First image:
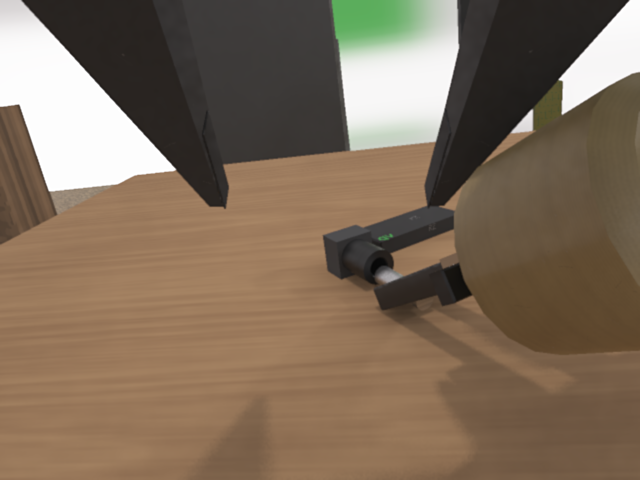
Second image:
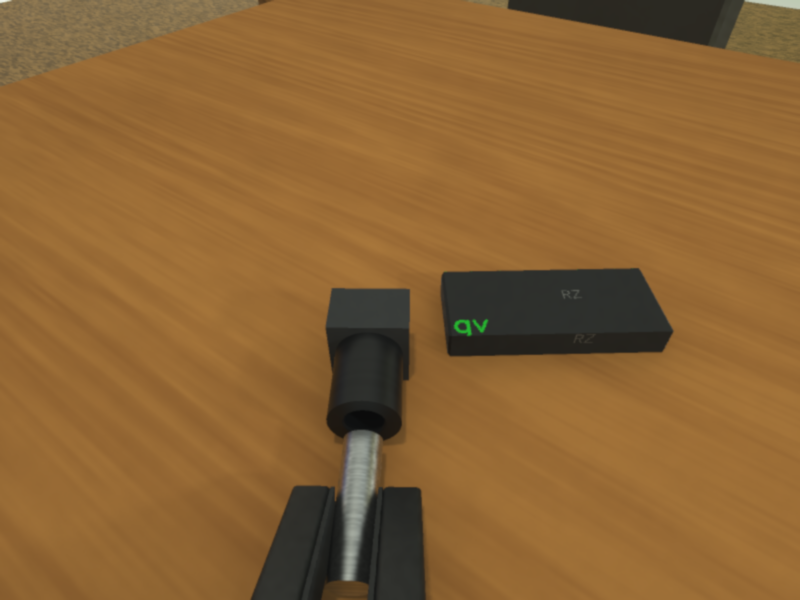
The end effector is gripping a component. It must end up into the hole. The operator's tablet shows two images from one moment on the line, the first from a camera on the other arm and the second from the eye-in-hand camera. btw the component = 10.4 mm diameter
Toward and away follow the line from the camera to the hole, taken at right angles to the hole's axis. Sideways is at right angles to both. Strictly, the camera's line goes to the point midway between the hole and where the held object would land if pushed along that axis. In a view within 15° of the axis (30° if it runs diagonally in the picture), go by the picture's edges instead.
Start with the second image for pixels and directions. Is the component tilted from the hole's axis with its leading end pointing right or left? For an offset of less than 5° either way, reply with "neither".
neither
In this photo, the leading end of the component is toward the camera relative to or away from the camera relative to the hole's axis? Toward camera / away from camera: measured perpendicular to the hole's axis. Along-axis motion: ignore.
Away
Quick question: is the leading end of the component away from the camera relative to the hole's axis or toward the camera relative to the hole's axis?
Away
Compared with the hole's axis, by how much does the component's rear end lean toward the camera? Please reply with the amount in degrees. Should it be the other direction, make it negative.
-1
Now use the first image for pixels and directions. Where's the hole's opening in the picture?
(379, 267)
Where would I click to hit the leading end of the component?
(382, 275)
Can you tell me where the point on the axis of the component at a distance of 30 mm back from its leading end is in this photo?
(417, 295)
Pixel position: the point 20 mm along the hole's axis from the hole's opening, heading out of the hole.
(401, 279)
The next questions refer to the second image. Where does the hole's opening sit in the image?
(364, 422)
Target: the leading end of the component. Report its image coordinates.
(363, 440)
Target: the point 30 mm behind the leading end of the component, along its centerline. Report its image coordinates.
(351, 560)
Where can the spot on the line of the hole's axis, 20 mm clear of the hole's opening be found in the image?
(358, 495)
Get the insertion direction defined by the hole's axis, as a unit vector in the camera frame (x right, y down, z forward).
[0.02, -0.69, 0.72]
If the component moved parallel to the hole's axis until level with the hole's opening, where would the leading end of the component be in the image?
(364, 430)
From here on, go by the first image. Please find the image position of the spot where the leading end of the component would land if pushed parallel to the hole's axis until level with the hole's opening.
(379, 273)
